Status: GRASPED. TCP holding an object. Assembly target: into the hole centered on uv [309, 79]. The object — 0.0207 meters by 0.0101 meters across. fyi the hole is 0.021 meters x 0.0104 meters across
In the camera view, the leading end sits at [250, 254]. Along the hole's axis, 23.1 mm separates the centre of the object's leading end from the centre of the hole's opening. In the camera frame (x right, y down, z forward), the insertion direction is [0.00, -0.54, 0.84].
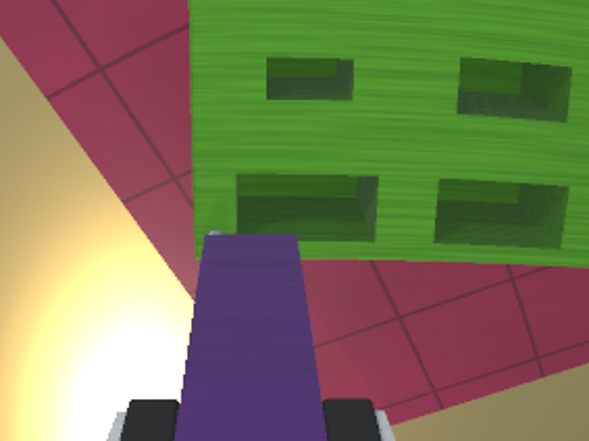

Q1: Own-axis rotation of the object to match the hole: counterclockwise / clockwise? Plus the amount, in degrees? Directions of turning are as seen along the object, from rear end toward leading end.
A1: 0.0°

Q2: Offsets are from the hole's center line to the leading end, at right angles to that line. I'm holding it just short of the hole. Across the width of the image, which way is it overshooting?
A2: To the left.

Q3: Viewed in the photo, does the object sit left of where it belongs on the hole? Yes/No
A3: Yes

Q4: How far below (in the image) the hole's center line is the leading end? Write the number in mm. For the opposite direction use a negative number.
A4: 37.1

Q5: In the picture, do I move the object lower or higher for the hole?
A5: Move it higher in the picture.
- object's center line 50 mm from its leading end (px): [250, 355]
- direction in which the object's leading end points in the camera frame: [0.00, -0.54, 0.84]
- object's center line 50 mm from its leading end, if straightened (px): [250, 355]
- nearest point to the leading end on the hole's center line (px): [317, 94]
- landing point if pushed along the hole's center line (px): [250, 222]
